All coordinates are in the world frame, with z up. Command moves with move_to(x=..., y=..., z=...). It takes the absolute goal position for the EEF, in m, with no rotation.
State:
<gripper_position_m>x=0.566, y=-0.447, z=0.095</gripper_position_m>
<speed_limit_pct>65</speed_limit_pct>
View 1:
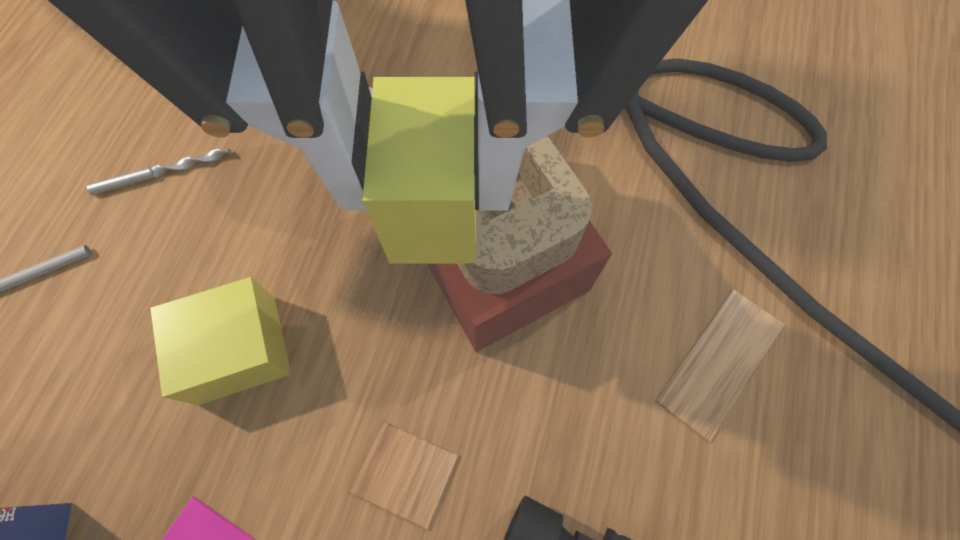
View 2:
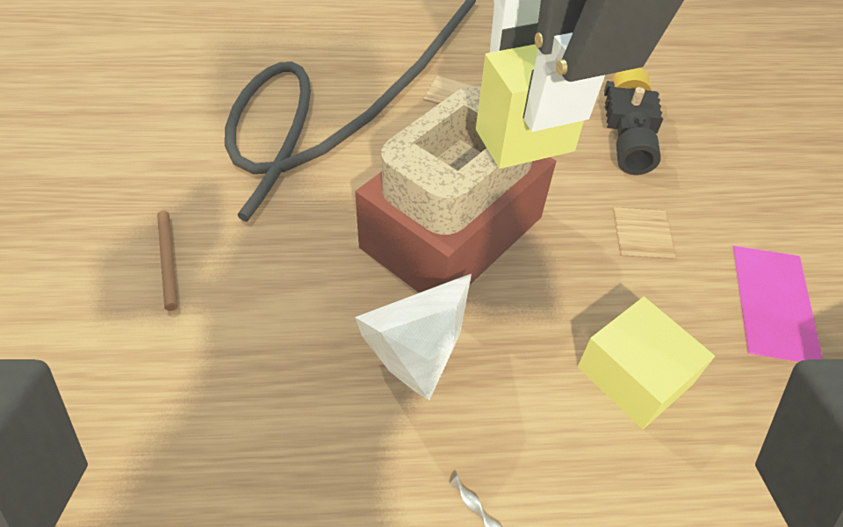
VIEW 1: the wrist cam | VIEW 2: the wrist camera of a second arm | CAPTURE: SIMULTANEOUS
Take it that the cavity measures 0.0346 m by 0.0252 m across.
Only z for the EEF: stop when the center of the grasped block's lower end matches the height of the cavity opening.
move_to(x=0.566, y=-0.447, z=0.088)
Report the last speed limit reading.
65%
